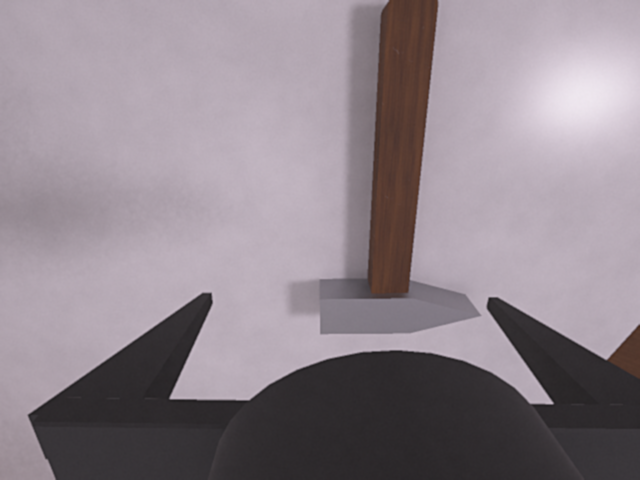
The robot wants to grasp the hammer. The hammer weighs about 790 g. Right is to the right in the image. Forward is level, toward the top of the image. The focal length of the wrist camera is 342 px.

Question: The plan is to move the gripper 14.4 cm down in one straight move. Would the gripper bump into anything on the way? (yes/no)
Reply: yes

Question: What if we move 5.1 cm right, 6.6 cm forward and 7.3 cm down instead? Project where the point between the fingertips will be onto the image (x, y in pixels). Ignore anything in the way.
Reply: (453, 89)

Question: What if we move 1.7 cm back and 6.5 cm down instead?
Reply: (338, 260)

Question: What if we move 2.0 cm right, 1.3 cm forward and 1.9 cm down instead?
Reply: (401, 241)

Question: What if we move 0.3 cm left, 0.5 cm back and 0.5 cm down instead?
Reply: (340, 306)

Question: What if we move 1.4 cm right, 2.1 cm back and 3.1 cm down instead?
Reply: (375, 303)

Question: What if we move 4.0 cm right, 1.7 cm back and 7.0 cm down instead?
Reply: (412, 257)

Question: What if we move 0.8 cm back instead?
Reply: (349, 320)

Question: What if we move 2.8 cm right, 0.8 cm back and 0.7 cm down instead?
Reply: (425, 308)
